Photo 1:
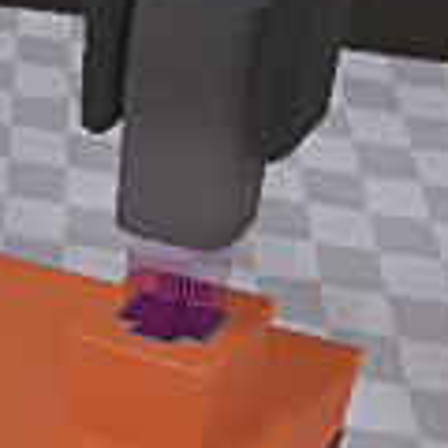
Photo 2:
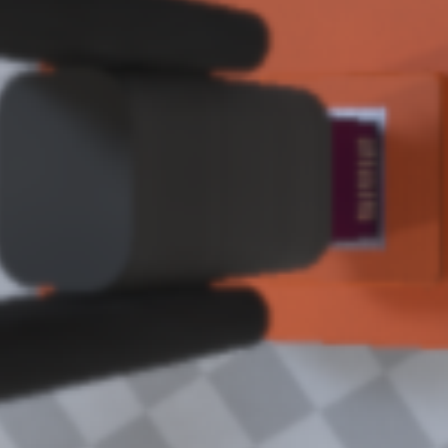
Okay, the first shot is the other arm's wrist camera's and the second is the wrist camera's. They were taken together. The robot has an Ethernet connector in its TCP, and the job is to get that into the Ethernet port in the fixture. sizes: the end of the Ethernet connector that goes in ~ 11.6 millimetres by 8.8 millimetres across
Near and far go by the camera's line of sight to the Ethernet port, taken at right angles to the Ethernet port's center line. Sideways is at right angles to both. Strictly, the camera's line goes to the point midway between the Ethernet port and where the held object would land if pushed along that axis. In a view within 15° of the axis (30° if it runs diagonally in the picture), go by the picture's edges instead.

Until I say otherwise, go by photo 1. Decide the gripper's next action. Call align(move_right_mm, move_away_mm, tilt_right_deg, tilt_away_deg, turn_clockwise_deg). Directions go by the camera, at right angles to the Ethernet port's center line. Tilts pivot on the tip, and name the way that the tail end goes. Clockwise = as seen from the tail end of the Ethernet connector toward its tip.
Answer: align(0.0, 0.0, 0, 0, 0)
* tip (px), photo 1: [172, 314]
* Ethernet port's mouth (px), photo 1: [171, 315]
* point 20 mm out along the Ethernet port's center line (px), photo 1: [187, 189]
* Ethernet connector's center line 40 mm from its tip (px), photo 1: [207, 37]
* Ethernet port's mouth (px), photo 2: [345, 179]
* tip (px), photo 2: [344, 179]
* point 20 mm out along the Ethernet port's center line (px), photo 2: [245, 179]
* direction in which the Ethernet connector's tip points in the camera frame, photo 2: [0.36, 0.00, 0.93]
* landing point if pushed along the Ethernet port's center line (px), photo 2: [345, 179]
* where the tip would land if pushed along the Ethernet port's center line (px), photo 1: [171, 315]
